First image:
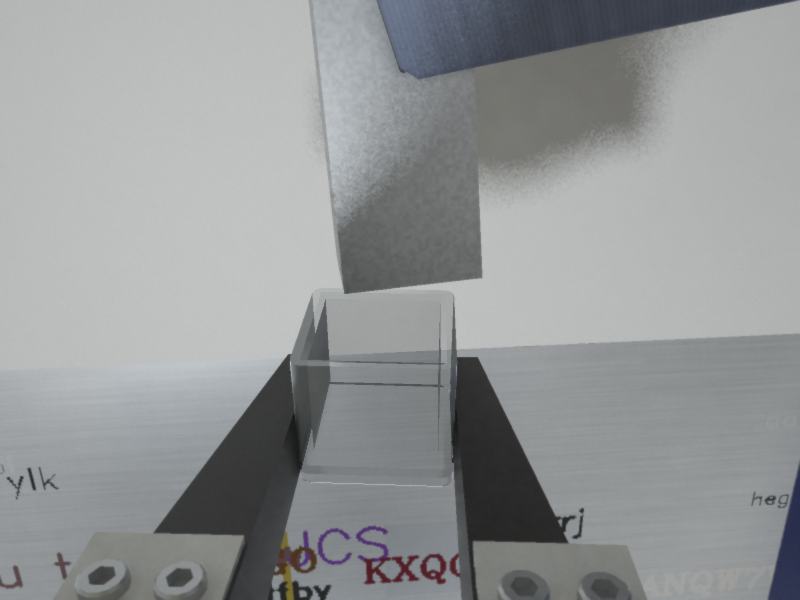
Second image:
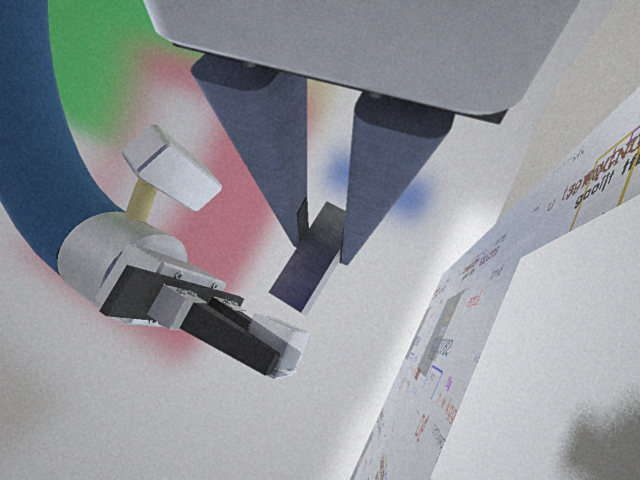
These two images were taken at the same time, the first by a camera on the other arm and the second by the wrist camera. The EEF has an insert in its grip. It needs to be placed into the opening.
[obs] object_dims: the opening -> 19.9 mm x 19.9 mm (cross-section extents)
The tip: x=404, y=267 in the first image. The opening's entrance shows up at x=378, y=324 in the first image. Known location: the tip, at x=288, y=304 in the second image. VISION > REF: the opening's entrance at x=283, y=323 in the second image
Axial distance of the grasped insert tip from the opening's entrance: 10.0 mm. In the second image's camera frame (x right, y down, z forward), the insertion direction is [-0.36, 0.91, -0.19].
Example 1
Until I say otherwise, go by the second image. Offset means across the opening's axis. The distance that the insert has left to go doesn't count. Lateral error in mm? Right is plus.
-1.2 mm
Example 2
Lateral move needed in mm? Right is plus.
1.2 mm
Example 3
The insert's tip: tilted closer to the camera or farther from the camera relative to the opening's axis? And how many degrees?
closer, 1°
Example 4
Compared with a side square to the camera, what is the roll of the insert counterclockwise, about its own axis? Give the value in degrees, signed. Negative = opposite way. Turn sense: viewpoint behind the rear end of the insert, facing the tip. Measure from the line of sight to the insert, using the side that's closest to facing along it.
-12
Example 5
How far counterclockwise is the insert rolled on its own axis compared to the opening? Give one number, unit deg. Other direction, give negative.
11
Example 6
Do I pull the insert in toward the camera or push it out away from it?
Push it out away from the camera, 3.9 mm.
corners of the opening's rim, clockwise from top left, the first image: x=325, y=294, x=440, y=296, x=441, y=359, x=306, y=356
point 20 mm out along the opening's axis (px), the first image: x=376, y=205
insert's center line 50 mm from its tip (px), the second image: x=336, y=225
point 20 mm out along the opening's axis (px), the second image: x=297, y=287
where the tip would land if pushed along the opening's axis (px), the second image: x=280, y=323
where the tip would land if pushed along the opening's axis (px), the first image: x=404, y=323
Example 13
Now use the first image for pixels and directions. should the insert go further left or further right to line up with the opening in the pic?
further left
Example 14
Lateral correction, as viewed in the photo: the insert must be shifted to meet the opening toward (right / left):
Left
